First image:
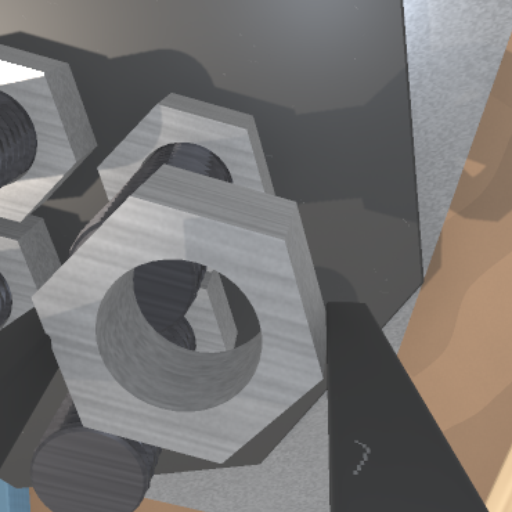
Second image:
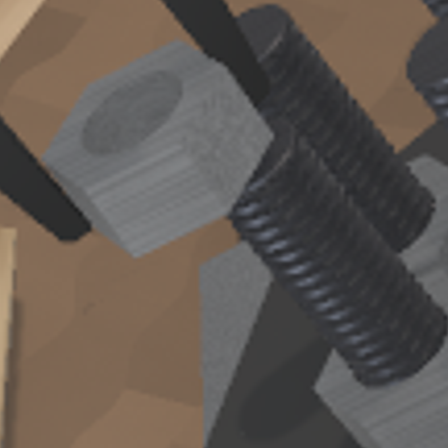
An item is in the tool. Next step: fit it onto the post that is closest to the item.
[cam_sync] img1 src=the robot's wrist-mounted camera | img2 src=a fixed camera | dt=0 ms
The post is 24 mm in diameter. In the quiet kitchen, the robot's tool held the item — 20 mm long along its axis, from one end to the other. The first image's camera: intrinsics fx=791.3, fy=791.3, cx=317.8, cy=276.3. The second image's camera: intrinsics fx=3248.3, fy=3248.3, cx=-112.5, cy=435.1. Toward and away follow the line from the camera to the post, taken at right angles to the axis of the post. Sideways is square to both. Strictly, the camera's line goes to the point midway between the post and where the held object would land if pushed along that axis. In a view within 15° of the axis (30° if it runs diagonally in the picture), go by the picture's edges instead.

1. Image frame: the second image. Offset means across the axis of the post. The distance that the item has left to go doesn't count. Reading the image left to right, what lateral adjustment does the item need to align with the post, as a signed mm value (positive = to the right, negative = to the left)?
+13.8 mm
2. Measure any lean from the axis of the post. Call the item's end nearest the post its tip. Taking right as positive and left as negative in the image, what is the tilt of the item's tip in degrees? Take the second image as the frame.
-3.1°
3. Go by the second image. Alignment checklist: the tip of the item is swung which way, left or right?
left
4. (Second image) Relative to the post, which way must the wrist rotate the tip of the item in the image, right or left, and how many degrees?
Right, 3.1 degrees
